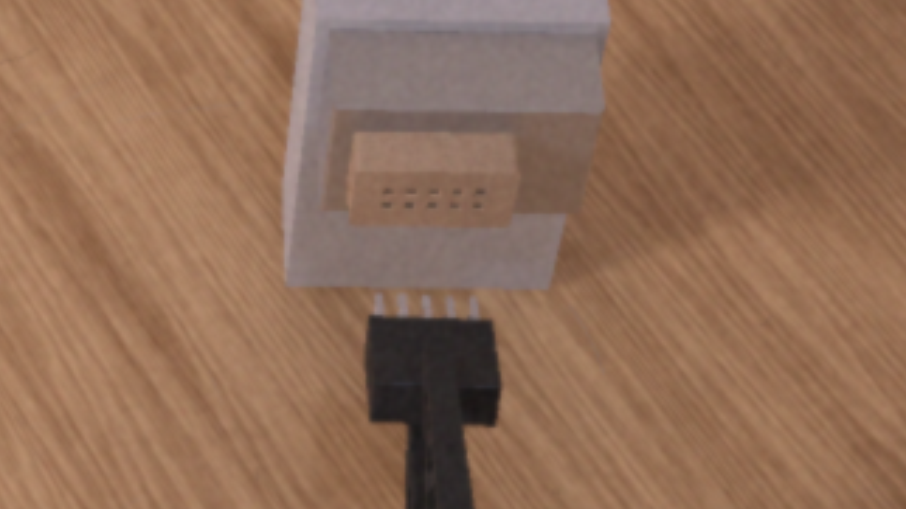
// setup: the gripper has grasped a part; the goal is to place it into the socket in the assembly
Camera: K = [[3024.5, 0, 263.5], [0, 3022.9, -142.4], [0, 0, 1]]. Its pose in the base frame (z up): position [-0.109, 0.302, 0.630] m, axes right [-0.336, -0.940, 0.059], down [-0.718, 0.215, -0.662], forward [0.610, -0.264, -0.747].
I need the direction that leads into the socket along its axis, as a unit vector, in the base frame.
[0.95, -0.31, 0.00]
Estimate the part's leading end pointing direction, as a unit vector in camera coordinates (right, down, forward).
[-0.03, -0.53, 0.85]
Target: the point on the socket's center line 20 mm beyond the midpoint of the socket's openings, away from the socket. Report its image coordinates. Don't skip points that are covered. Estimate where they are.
(439, 275)
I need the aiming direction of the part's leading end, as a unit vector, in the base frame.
[0.91, -0.31, -0.29]
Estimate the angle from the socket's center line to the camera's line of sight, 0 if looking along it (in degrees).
55
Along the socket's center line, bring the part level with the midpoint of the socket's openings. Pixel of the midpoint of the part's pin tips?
(416, 199)
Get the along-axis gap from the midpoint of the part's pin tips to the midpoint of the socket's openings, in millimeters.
28.1
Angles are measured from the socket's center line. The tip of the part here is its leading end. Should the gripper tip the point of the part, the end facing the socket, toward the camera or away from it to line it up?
Toward the camera
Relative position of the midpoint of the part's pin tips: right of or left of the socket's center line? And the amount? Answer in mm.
3.8 mm left
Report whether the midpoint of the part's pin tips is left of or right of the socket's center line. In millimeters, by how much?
3.8 mm left
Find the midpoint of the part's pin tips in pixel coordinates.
(424, 307)
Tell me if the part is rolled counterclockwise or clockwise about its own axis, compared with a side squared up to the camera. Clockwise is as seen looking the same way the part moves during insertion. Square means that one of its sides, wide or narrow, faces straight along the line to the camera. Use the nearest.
Clockwise
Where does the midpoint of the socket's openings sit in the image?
(433, 199)
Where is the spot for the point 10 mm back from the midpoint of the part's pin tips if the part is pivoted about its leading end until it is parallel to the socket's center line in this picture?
(427, 347)
